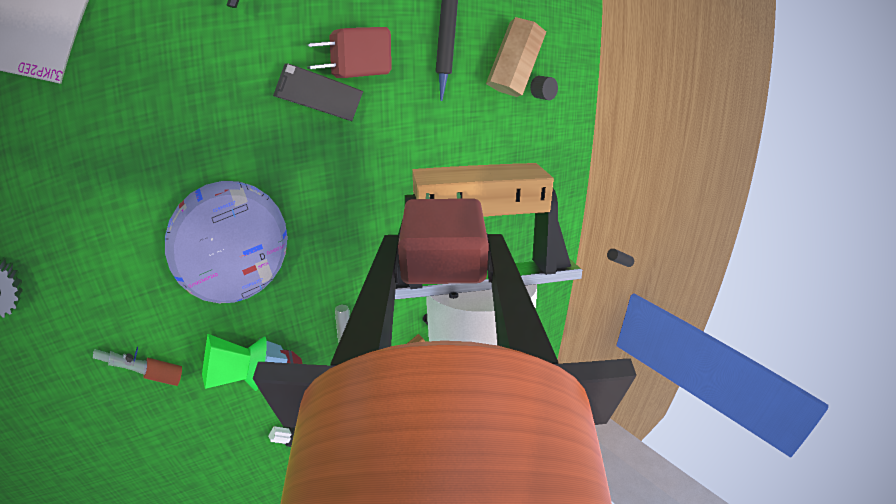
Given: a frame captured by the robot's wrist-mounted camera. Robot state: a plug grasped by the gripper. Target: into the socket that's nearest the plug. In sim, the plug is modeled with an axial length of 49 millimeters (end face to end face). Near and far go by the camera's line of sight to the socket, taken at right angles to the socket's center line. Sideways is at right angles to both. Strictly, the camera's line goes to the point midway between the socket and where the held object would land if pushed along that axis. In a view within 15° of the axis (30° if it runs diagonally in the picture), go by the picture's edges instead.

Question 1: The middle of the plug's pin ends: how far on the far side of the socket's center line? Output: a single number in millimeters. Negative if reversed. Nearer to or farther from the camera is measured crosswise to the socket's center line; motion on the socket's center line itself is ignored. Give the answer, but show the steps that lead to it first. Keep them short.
Tip at (443, 199), socket at (446, 200)
Gap along the axis ≈ 10.9 mm
Pushed straight in, it lands at (439, 189)
Its miss has a component of 12.0 px toward the camera
Scale that way ≈ 2.03 px/mm
Offset = 12.0 / 2.03 = 5.9 mm
Final answer: -5.9
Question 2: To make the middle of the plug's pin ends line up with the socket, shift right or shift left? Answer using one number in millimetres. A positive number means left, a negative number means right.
-1.1
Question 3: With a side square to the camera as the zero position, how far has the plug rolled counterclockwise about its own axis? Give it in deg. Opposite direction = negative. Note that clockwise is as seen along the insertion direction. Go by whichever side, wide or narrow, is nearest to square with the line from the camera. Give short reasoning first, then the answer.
Across its tip, its midline runs from (426, 199) to (459, 198)
Square to the camera, that would run from (426, 199) to (459, 199)
So it's rolled about 0°
Final answer: 0
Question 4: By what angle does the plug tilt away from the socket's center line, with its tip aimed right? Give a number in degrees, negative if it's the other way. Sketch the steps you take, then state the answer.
Tip at (443, 199)
30 mm back along its center line: (443, 235)
If it were straight, that would be at (456, 231)
The difference has a component of 14.0 px left
At about 2.79 px/mm, that's 14.0 / 2.79 = 5.0 mm
Its rear end leans asin(5.0 / 30) = 10° that way, so its tip points right
Final answer: 10
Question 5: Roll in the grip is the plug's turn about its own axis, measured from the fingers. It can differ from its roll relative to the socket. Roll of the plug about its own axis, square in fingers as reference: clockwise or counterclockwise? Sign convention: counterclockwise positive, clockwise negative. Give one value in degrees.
0
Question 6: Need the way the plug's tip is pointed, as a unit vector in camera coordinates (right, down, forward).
[-0.01, -0.55, 0.84]
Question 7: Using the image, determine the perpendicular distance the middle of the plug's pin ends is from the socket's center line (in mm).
6.0 mm
